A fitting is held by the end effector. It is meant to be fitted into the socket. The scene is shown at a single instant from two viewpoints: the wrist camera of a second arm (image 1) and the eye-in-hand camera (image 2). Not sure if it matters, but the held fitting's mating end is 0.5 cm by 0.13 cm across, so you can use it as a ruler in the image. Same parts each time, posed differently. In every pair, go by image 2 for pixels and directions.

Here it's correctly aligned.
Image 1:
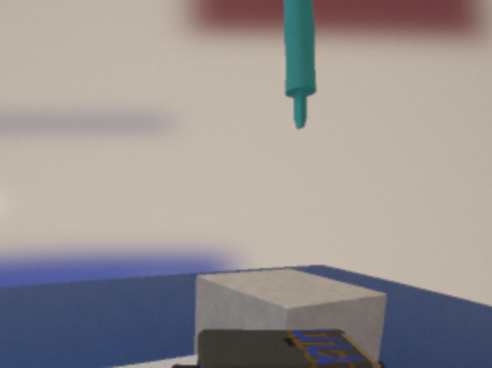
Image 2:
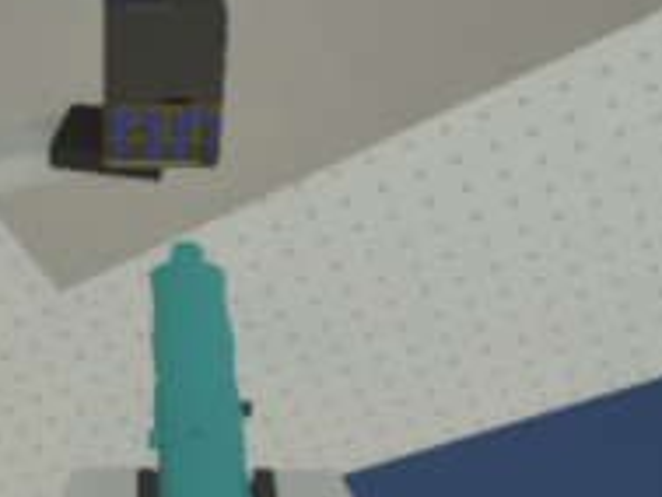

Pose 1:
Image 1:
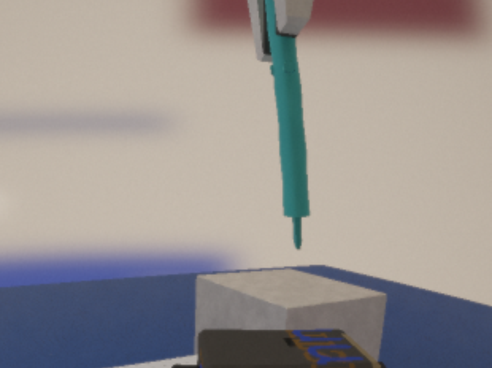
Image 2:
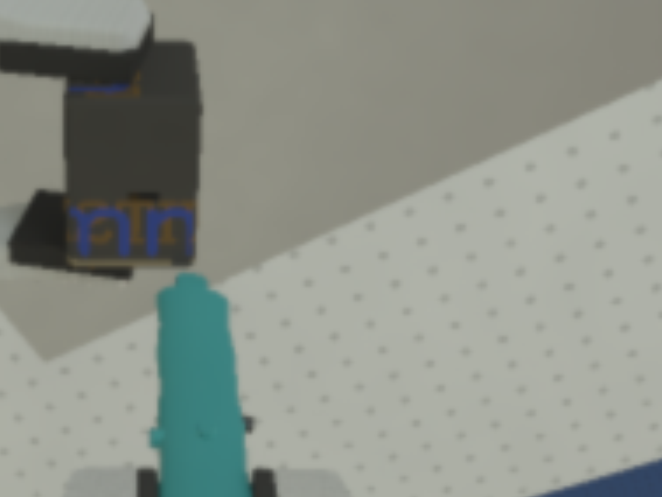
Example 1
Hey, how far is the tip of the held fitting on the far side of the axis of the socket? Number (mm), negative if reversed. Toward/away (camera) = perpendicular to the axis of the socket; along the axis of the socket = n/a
2.7

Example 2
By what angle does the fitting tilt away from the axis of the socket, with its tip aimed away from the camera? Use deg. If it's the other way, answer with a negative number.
5

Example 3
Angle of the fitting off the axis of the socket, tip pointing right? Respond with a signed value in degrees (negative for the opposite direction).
1

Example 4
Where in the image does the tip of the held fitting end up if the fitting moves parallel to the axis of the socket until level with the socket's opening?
(185, 208)

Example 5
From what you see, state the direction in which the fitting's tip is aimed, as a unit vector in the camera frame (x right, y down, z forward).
[0.02, -0.42, 0.91]

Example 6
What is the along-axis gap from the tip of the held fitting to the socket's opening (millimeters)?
18.6

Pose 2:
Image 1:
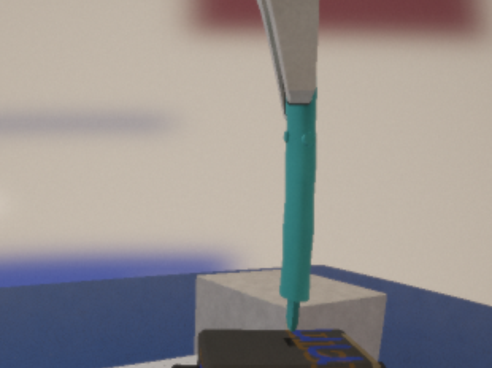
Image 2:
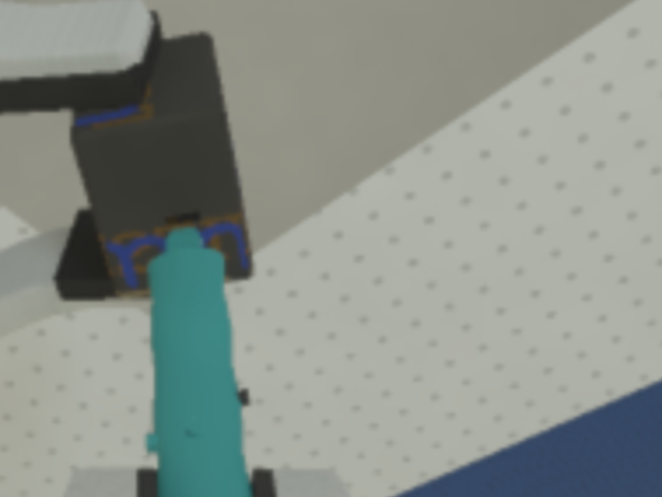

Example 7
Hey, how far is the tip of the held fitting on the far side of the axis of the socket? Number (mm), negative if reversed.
0.0

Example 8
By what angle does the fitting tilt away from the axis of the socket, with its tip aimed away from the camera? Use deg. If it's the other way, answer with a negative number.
0

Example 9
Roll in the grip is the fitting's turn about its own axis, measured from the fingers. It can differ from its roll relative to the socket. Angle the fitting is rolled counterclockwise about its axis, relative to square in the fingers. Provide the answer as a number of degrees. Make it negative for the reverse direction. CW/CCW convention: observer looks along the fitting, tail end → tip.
12

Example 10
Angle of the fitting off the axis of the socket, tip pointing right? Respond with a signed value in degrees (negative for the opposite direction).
0

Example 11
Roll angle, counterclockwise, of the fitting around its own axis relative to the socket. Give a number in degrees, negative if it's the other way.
0

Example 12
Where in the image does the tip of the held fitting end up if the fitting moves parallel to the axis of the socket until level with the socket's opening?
(181, 219)

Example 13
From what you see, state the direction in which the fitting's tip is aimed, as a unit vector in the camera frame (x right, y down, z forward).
[-0.01, -0.58, 0.81]

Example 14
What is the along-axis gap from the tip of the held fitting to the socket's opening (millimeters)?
2.7

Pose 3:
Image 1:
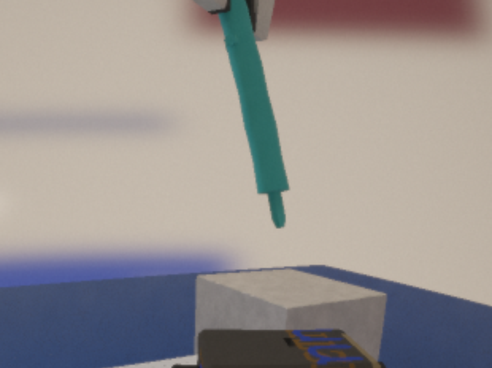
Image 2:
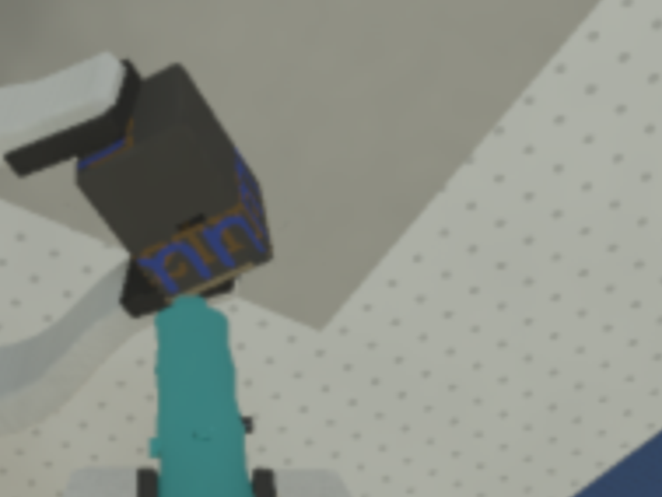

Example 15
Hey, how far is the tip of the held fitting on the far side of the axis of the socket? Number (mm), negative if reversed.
-3.2

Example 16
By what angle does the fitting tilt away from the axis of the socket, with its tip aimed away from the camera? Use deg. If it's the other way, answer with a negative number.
13

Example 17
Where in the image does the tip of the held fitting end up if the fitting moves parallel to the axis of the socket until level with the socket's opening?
(182, 209)

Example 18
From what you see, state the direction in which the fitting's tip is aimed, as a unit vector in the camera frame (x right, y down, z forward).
[0.02, -0.33, 0.94]

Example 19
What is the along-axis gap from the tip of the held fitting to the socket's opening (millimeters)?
23.5
